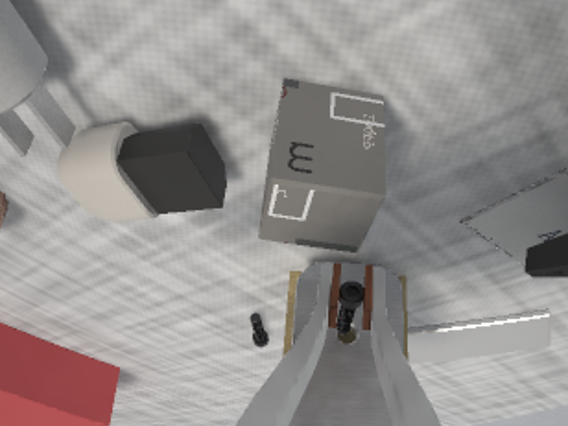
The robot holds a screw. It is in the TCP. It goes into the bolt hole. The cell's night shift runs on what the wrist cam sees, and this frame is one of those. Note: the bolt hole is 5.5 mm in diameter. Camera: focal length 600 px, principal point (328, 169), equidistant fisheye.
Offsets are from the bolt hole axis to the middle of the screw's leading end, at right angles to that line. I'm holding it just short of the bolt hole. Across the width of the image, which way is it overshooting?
To the left.
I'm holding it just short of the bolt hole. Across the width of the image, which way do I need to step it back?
To the right.
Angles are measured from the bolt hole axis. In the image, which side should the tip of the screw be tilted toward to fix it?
Right
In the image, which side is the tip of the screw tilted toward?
Left
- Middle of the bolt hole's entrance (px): (347, 333)
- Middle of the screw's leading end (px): (342, 328)
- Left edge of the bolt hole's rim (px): (337, 332)
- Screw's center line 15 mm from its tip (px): (349, 304)
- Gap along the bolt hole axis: 2 mm
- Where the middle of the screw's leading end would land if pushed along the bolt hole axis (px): (342, 331)
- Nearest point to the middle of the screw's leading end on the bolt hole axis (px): (347, 330)
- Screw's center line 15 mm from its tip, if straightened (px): (345, 305)
